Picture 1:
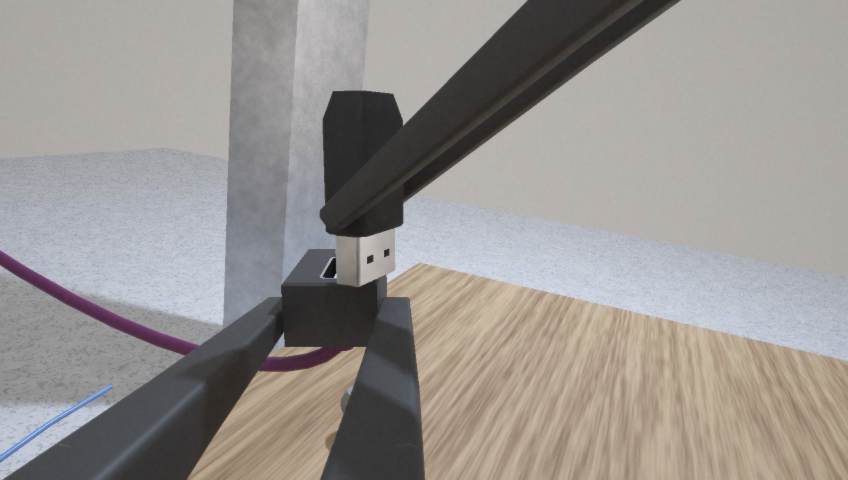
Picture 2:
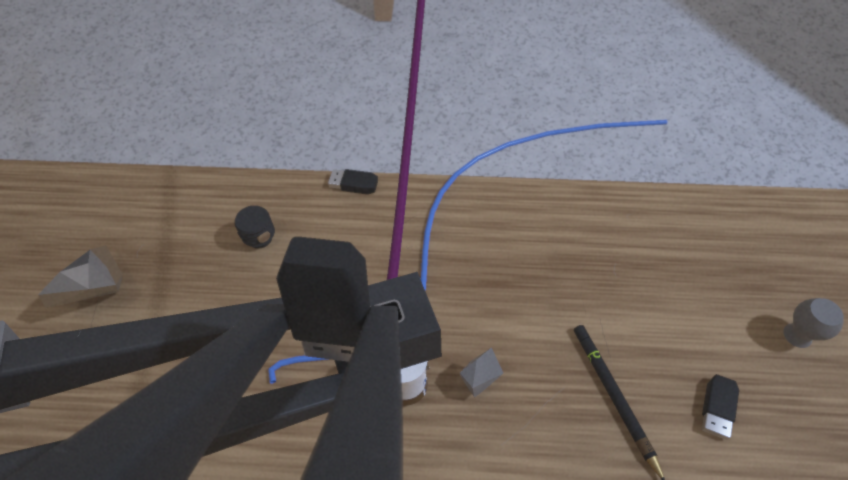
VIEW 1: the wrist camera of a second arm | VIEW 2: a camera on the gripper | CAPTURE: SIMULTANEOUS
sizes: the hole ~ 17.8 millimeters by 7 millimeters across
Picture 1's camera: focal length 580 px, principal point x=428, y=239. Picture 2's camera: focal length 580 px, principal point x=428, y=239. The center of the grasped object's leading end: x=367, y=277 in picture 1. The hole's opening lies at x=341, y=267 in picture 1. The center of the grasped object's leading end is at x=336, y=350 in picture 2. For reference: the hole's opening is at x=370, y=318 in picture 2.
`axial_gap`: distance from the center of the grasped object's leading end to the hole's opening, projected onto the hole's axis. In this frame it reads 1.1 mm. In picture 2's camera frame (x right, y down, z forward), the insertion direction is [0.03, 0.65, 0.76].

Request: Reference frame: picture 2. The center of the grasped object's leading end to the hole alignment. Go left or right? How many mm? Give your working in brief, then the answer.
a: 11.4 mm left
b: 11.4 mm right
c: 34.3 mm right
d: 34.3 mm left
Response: Tip at x=336, y=350, hole at x=370, y=318
Gap along the axis ≈ 1.1 mm
Pushed straight in, it lands at x=337, y=352
Its miss has a component of 40.4 px left
Scale that way ≈ 3.55 px/mm
Offset = 40.4 / 3.55 = 11.4 mm
So: b
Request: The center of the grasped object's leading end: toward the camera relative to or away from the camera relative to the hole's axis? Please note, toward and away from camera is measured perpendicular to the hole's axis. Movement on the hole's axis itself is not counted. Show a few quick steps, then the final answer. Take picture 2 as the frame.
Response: Picture 2: tip at x=336, y=350, hole at x=370, y=318
Picture 1: tip at x=367, y=277, hole at x=341, y=267
Let g be the gap along the axis, d the offset away from picture 2's camera, and s the offset to the right in picture 2
s ≈ -11.4 mm
In picture 2 it looks -6.7 mm out along the axis: 0.56 g + 0.83 d + 0.05 s = -6.7
In picture 1 it looks -2.6 mm out along the axis: 0.96 g + 0.05 d + 0.28 s = -2.6
Solving: g = 1.0 mm, d = -8.1 mm
So: Toward
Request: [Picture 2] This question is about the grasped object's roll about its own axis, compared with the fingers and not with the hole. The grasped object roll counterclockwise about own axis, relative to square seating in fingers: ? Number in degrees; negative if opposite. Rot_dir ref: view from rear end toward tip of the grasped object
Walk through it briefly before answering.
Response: Across its tip, its midline runs from x=306, y=346 to x=367, y=353
Square in the fingers, that would run from x=305, y=349 to x=367, y=350
So it's rolled about 7° clockwise
So: -7
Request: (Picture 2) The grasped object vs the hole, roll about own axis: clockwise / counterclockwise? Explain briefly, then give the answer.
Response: Across its tip, its midline runs from x=306, y=346 to x=367, y=353
Matched to the hole, that would run from x=305, y=358 to x=367, y=342
So it's rolled about 25° clockwise
So: Clockwise
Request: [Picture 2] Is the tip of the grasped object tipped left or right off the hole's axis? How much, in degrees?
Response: Left, 3°
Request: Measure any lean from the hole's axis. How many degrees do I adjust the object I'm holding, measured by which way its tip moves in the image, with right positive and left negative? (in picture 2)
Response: 3°
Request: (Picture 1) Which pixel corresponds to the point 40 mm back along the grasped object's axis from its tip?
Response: x=364, y=102
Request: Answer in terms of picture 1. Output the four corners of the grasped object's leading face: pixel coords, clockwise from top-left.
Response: x=335, y=284, x=374, y=267, x=396, y=270, x=359, y=287
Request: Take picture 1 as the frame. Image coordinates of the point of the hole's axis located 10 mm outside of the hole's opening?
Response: x=340, y=229
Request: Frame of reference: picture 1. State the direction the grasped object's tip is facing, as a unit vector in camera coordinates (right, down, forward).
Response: [0.00, 0.98, 0.19]
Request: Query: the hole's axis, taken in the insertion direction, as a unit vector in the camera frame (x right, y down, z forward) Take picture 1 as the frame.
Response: [0.00, 0.97, 0.25]
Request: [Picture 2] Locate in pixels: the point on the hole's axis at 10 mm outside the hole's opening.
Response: x=366, y=298
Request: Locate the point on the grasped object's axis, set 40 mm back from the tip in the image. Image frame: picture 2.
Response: x=319, y=258
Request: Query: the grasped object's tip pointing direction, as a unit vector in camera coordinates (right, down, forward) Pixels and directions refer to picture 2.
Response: [-0.02, 0.66, 0.75]
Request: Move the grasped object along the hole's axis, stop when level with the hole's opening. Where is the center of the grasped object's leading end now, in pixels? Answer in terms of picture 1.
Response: x=367, y=281
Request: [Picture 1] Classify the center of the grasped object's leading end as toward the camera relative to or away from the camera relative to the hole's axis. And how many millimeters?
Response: Toward, 12.5 mm
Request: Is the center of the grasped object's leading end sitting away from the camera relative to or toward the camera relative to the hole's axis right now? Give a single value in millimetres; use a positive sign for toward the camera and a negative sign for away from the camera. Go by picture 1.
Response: 12.5
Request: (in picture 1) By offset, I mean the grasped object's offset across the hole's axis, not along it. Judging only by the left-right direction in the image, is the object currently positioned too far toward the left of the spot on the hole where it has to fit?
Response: No
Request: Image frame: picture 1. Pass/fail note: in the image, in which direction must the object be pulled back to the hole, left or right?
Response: Left
